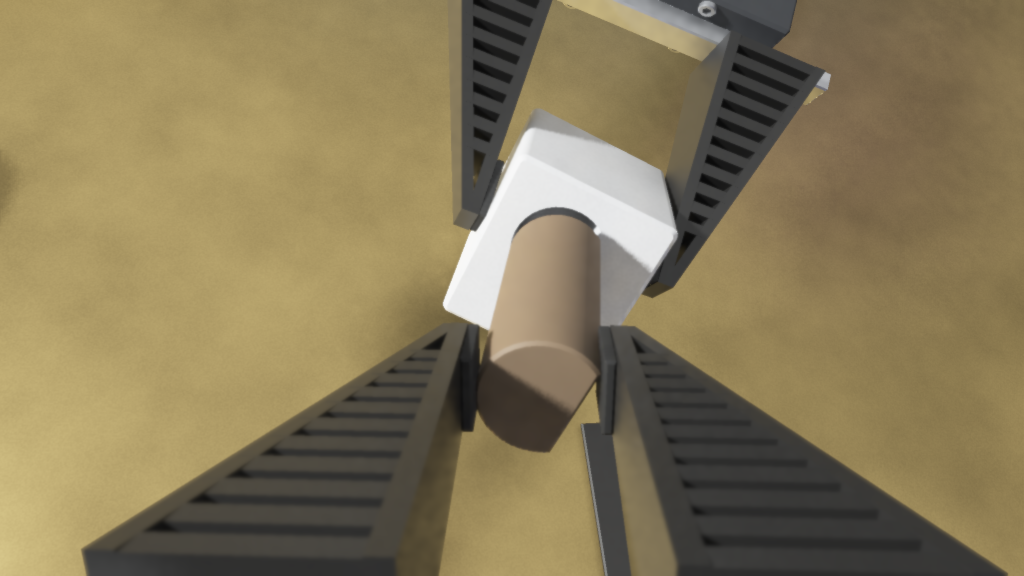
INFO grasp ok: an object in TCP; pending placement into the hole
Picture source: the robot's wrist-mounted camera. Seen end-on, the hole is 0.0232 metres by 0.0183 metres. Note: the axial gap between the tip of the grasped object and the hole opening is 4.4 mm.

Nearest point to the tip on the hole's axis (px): [556, 259]
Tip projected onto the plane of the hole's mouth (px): [557, 252]
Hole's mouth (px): [557, 251]
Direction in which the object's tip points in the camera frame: [0.10, -0.44, 0.89]

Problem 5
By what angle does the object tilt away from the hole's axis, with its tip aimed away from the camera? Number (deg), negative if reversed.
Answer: 0.0

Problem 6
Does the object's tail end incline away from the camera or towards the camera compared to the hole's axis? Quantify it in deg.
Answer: 0.0°
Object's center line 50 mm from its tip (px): [543, 372]

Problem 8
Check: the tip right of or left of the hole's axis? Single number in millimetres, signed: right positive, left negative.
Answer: 0.0
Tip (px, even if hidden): [556, 259]
